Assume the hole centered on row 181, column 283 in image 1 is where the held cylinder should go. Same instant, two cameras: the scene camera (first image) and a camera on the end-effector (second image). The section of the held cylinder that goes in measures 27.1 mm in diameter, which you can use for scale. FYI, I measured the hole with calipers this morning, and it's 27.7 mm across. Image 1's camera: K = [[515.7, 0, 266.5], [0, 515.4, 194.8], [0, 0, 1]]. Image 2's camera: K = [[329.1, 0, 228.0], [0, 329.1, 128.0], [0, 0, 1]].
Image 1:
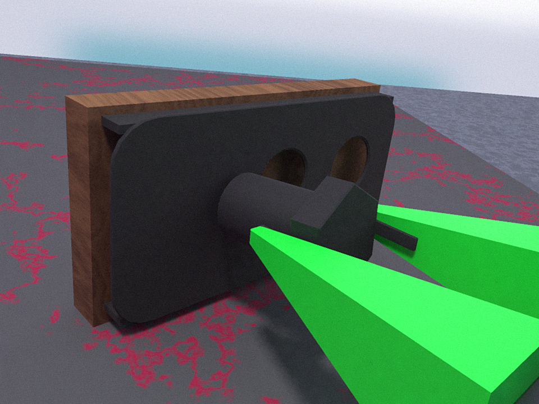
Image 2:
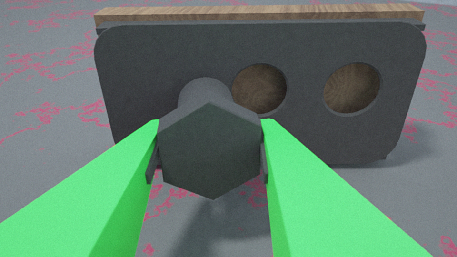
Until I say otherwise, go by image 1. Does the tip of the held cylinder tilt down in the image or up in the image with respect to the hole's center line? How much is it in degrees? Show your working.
Tip at (238, 204)
50 mm back along its center line: (346, 242)
If it were straight, that would be at (334, 259)
The difference has a component of 19.6 px up in the image
At about 3.0 px/mm, that's 19.6 / 3.0 = 6.5 mm
Its tail end leans asin(6.5 / 50) = 7° that way, so its tip points down in the image
So: 7° down

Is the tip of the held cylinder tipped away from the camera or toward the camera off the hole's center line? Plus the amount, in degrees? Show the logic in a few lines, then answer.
If it were straight, the held cylinder would be seen about 47° from end-on
It's seen about 50° from end-on
Its tail end leans 50 - 47 = 3° away from the camera, so its tip points toward the camera
So: 3° toward

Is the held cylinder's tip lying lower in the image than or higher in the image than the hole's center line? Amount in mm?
17.2 mm lower

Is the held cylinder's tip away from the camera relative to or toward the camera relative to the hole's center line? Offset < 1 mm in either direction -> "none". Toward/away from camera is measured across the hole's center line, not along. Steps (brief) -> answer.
Image 1: tip at (238, 204), hole at (283, 181)
Image 2: tip at (205, 102), hole at (259, 91)
Let g be the gap along the axis, d the offset away from image 1's camera, and s the offset downward in image 1
s ≈ 17.2 mm
In image 1 it looks -12.1 mm out along the axis: 0.77 g + 0.64 d - 0.03 s = -12.1
In image 2 it looks -27.4 mm across the axis (right is positive): 0.76 d - 0.65 s = -27.4
Solving: g = 2.7 mm, d = -21.3 mm
So: Toward

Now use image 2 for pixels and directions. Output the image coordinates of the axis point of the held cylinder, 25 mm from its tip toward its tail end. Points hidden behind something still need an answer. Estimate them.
(207, 123)

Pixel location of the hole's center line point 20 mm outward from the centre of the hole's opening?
(262, 110)

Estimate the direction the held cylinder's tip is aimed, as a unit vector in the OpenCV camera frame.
[-0.10, -0.45, 0.89]

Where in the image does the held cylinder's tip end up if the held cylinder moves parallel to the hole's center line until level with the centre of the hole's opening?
(205, 99)

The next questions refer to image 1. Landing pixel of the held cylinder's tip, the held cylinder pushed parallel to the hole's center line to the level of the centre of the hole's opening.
(234, 202)

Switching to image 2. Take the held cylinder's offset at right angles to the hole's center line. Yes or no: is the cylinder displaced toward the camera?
No

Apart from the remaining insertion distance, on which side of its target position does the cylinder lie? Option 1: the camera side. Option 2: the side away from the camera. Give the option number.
2
